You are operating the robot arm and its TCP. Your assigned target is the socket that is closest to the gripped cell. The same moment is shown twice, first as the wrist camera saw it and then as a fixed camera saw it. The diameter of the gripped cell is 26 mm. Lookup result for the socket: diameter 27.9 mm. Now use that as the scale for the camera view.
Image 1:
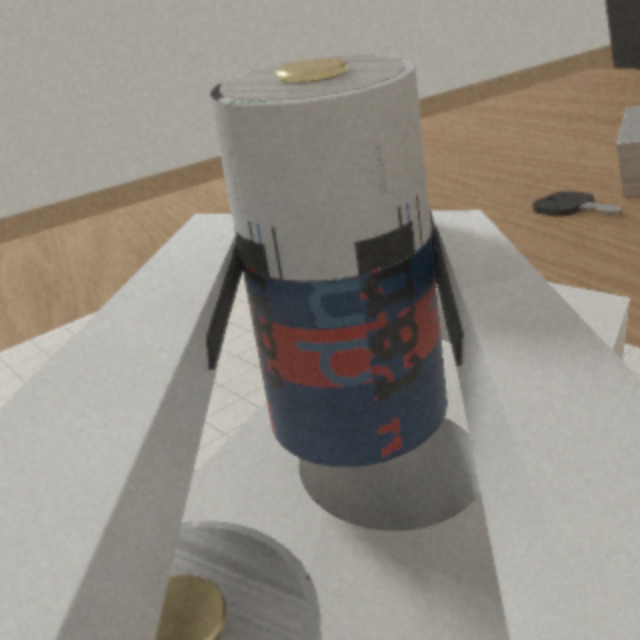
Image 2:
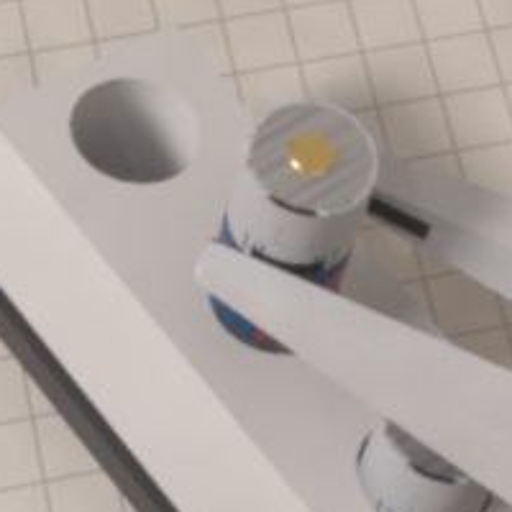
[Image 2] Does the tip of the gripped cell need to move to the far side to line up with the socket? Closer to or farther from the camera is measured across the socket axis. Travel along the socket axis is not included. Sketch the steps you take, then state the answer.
Image 2: tip at (271, 287), socket at (275, 296)
Image 1: tip at (359, 409), socket at (391, 461)
Let g be the gap along the axis, d the offset away from image 2's camera, and s the offset to the right in image 2
s ≈ -1.5 mm
In image 2 it looks 1.5 mm out along the axis: 0.6 g + 0.8 d = 1.5
In image 1 it looks -4.8 mm across the axis (right is positive): 0.98 d + 0.21 s = -4.8
Solving: g = 8.6 mm, d = -4.6 mm
Answer: Yes

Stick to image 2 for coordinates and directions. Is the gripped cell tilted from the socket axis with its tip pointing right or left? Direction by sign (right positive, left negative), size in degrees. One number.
1

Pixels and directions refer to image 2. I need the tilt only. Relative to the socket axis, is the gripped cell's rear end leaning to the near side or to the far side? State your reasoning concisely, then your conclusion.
If it were straight, the gripped cell would be seen about 37° from end-on
It's seen about 31° from end-on
Its rear end leans 37 - 31 = 6° to the near side, so its tip points to the far side
Answer: Near side
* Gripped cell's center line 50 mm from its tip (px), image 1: (312, 75)
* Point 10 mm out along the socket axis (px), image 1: (392, 404)
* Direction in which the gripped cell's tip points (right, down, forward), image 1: [0.12, 0.94, 0.33]
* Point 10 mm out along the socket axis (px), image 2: (285, 268)
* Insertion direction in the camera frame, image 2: [-0.24, 0.68, 0.69]
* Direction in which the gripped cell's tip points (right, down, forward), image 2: [-0.19, 0.62, 0.76]
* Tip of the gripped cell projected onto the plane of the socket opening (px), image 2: (262, 311)
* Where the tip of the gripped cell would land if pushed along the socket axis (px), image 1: (359, 458)
